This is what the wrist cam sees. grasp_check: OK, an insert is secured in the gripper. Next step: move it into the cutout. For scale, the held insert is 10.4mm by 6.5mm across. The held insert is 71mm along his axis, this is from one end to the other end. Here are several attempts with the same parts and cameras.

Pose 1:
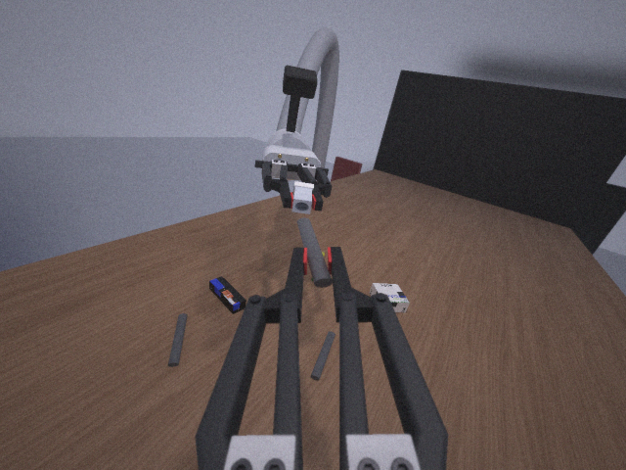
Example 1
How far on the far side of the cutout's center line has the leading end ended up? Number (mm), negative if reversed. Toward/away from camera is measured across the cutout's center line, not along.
1

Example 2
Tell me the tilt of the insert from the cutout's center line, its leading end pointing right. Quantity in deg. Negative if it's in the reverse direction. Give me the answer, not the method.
-11

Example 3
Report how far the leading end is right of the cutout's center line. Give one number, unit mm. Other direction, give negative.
2
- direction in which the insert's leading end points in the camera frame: [-0.18, -0.52, 0.84]

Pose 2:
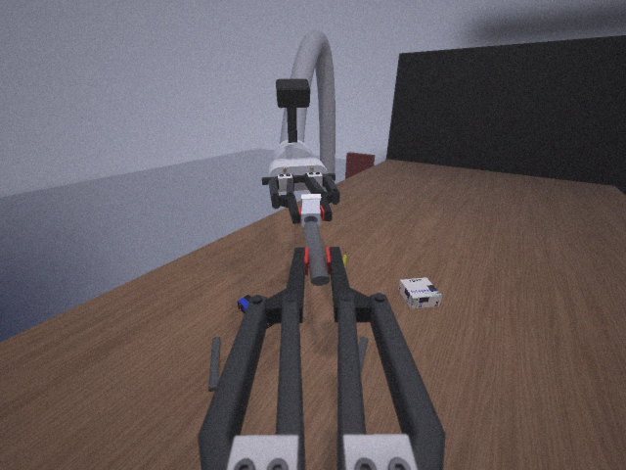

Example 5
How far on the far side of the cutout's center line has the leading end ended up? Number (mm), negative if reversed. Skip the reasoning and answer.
-5

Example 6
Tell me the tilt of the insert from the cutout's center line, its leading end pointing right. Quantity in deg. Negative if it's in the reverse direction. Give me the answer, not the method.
-5

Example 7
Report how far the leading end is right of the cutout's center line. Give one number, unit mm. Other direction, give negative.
0
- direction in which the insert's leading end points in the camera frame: [-0.08, -0.46, 0.89]

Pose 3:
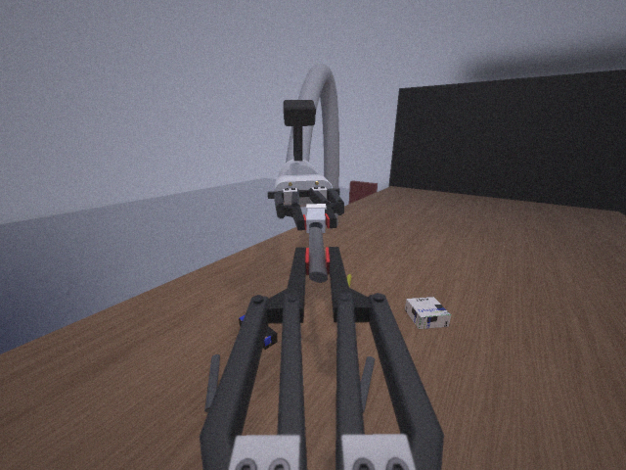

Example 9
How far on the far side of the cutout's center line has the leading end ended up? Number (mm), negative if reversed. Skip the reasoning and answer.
-3

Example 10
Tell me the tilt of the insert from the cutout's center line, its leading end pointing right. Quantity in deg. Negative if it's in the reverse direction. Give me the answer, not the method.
-2

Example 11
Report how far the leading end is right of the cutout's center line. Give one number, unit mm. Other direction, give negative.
0
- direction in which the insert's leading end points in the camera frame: [-0.01, -0.36, 0.93]

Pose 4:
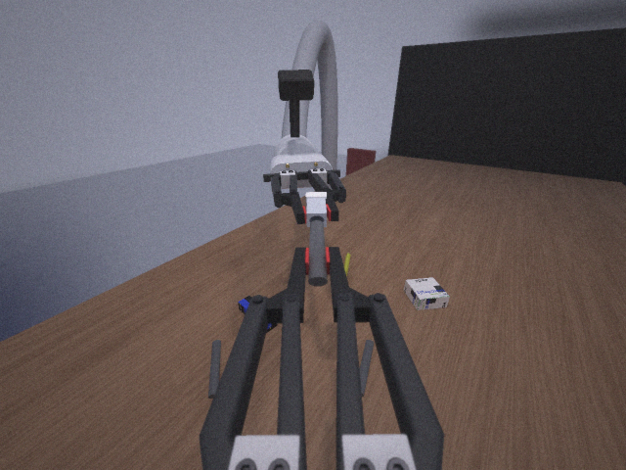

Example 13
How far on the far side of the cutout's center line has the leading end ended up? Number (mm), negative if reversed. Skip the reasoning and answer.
0

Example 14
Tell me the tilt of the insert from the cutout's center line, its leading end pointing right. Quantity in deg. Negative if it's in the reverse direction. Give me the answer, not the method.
0

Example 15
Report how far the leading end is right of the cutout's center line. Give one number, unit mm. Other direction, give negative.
0
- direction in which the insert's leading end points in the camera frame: [0.00, -0.48, 0.88]

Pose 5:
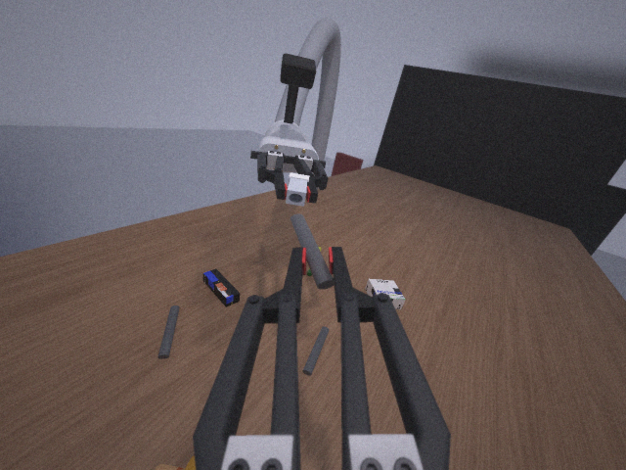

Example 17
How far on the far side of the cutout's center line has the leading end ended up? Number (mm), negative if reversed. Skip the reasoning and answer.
5

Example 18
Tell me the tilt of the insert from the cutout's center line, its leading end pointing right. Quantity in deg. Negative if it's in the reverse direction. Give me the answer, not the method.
-17

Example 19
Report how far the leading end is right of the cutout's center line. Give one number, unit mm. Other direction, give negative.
3
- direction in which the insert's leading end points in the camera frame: [-0.27, -0.57, 0.77]

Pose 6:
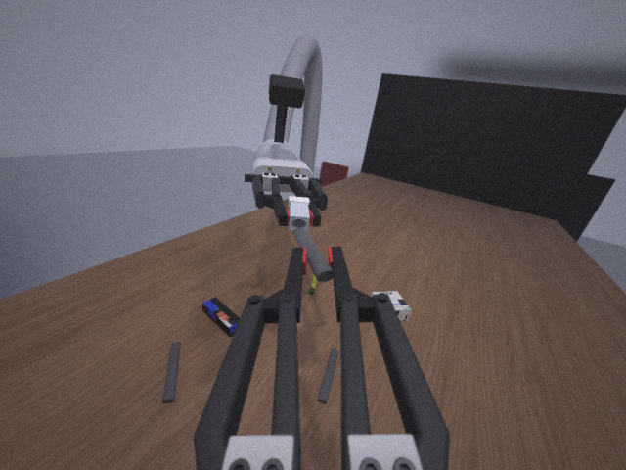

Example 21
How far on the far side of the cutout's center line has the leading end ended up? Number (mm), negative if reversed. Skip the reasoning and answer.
2

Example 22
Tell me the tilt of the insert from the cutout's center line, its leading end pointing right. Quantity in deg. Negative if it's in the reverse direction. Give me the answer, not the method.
-11

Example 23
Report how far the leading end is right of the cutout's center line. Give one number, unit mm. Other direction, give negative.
0
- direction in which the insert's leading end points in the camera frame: [-0.25, -0.35, 0.90]

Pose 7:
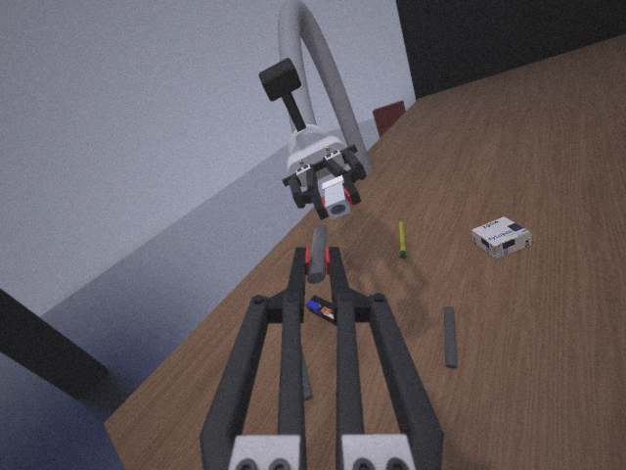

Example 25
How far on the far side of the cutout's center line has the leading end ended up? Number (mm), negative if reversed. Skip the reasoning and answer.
15

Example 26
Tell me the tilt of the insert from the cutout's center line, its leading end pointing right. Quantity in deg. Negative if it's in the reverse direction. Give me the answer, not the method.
1

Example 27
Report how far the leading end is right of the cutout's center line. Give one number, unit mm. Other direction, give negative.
-14
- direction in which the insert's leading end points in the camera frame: [0.06, -0.39, 0.92]

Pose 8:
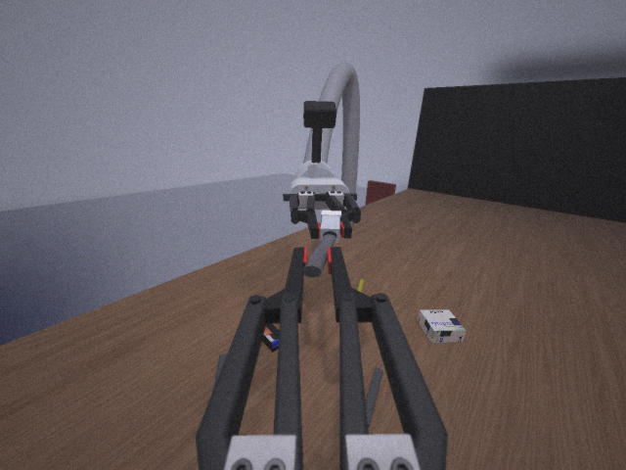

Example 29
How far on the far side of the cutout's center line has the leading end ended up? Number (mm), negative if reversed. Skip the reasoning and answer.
-2

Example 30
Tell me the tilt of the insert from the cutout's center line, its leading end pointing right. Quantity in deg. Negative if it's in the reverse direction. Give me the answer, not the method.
6
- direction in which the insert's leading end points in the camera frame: [0.19, -0.24, 0.95]
